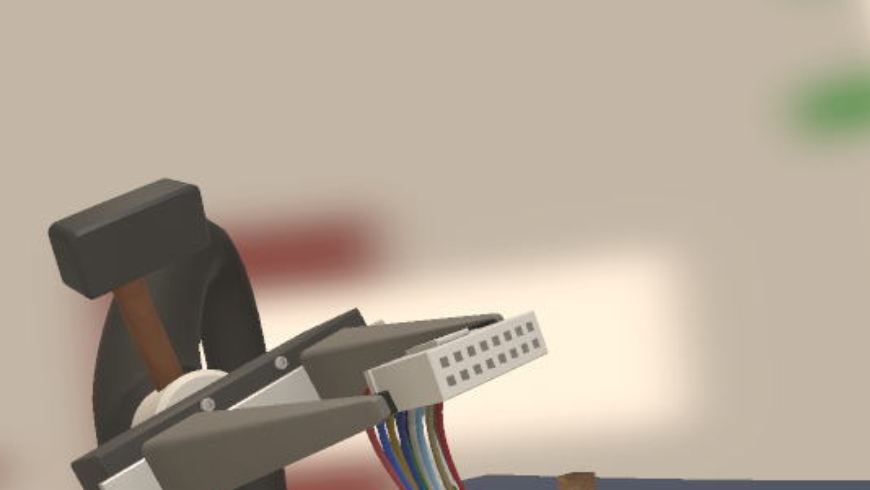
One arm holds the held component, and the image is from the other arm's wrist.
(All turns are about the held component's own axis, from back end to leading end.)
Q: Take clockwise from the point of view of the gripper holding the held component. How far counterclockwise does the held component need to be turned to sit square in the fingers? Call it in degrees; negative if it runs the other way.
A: -9
